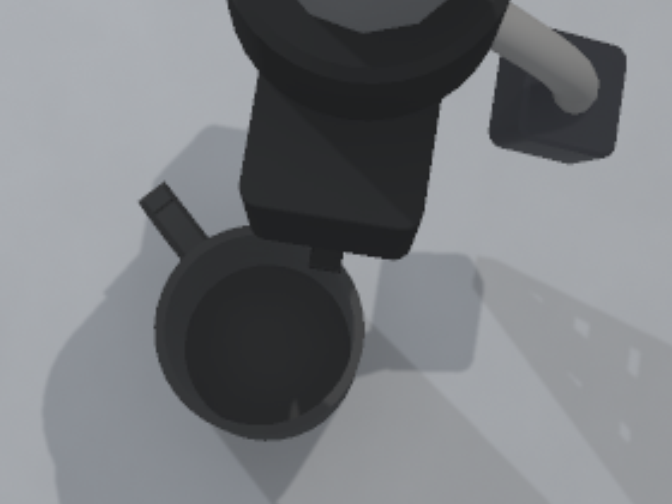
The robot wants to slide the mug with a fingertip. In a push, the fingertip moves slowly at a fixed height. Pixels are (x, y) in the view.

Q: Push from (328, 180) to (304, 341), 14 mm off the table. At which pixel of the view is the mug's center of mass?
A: (254, 327)

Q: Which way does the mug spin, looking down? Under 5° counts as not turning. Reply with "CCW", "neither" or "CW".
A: CW
